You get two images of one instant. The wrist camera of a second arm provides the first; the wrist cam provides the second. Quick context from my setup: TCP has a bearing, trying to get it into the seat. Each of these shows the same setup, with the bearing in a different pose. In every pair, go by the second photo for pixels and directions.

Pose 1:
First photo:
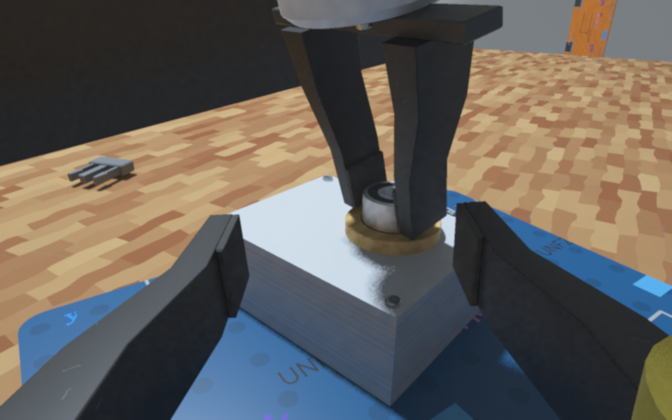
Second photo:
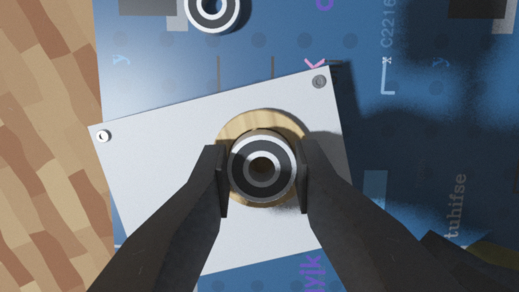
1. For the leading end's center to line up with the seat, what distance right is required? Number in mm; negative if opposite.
0.0

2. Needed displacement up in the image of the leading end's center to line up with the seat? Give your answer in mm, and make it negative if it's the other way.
0.1

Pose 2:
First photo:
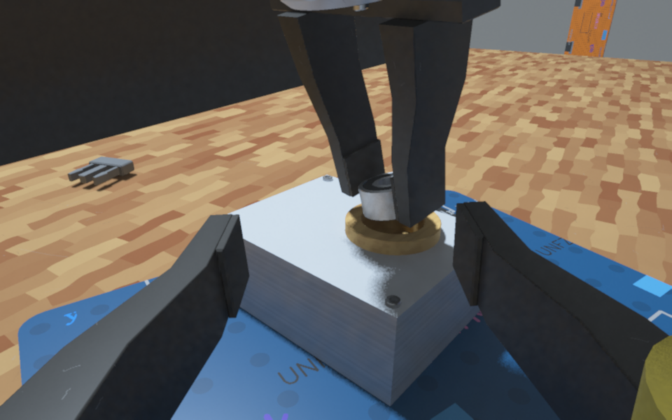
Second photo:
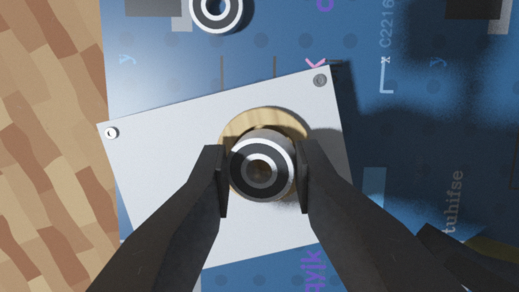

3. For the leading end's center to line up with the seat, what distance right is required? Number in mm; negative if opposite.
-0.1

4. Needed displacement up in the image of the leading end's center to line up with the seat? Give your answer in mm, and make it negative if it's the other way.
0.0

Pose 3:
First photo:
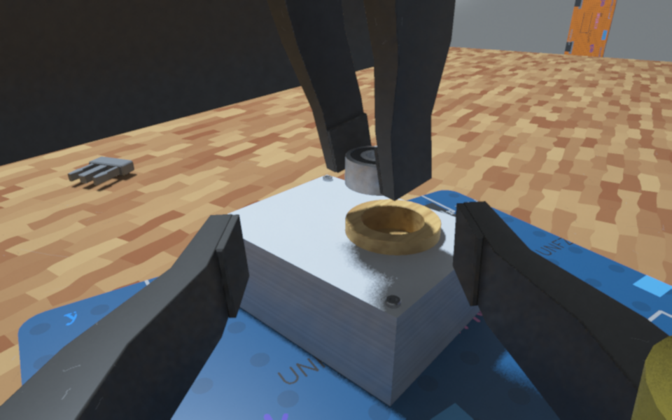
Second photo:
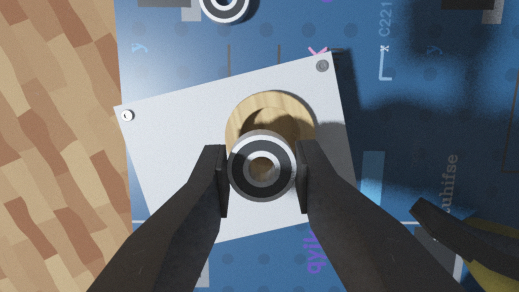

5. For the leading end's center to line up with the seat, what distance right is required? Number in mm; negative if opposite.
4.3

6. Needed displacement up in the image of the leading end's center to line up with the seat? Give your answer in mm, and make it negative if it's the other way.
6.8

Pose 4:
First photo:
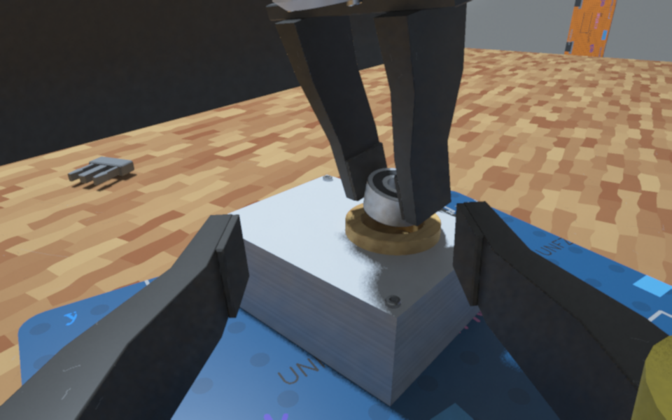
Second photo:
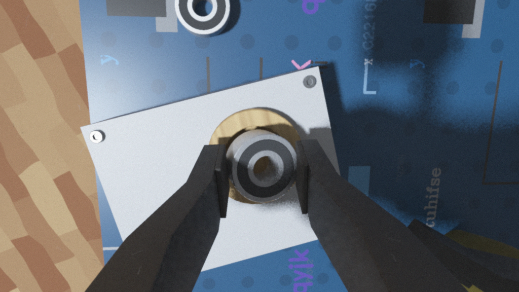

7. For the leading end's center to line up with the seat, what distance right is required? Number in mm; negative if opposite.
0.0

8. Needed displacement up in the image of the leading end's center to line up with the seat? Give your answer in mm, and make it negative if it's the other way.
0.1

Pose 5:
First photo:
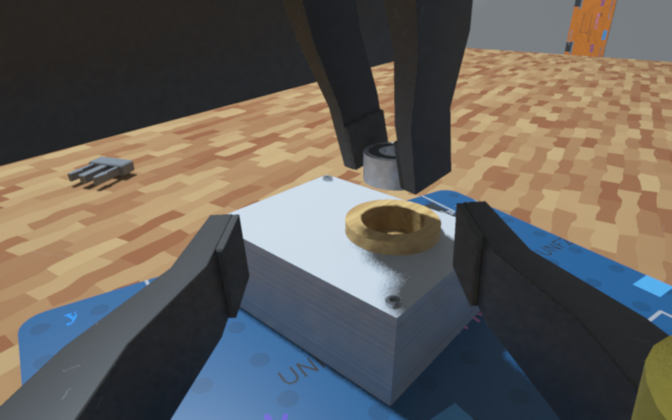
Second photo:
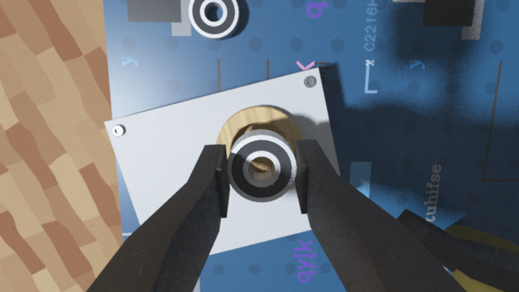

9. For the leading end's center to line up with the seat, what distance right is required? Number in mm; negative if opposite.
0.2

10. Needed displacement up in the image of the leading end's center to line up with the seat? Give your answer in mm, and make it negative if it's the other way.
0.0

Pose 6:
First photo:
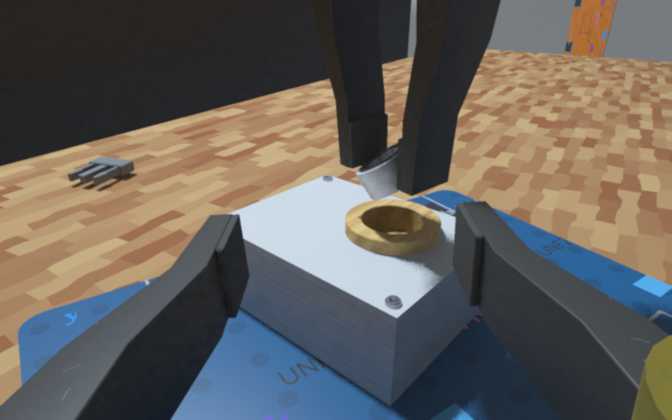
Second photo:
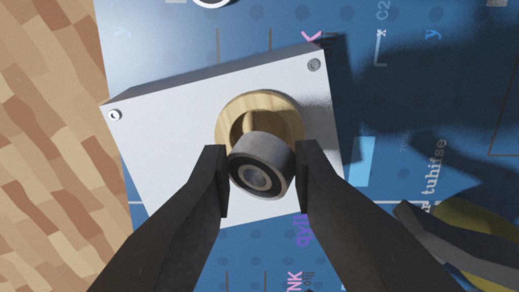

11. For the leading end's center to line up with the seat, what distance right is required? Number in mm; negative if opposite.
-2.7

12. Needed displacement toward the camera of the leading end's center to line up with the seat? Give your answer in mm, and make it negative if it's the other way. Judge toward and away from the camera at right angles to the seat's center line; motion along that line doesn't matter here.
1.0
